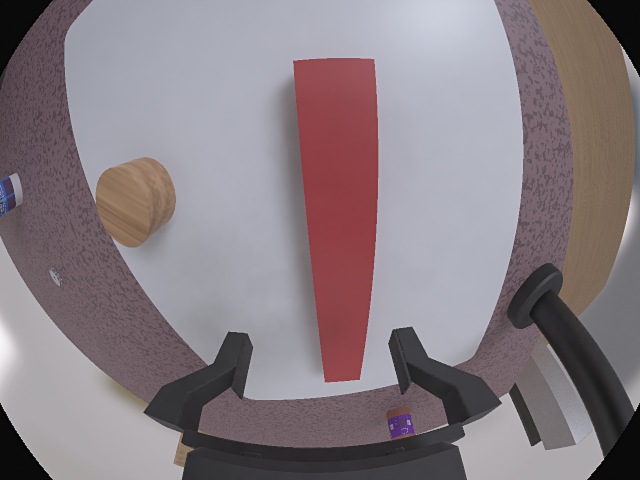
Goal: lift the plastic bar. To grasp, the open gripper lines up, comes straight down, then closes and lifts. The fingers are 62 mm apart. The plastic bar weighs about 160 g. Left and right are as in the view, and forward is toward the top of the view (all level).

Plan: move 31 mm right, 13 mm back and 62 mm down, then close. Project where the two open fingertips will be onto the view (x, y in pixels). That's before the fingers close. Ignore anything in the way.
(318, 277) and (404, 273)

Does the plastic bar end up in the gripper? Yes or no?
No
